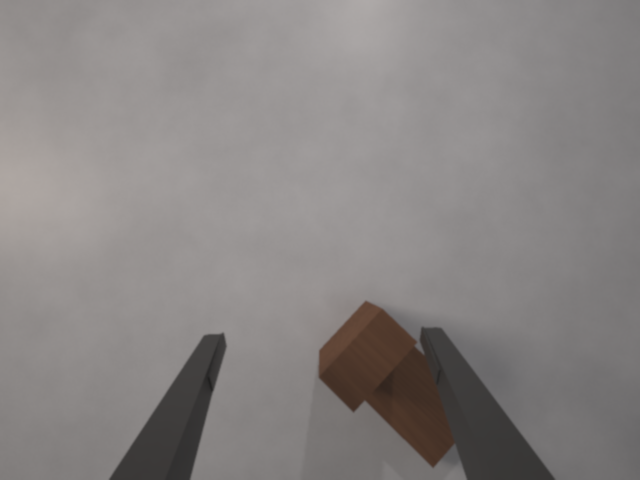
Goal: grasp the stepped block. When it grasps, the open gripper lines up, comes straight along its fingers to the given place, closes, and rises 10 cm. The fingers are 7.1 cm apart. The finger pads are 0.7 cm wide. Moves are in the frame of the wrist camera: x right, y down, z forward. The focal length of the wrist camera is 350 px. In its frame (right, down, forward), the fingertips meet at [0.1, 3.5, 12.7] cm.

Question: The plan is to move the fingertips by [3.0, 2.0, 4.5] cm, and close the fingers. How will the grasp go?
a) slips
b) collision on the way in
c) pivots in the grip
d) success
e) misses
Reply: d

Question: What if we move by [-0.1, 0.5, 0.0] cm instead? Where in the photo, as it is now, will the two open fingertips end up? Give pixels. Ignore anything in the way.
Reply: [221, 351] and [416, 346]

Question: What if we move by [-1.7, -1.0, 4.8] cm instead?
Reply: [217, 291] and [358, 286]
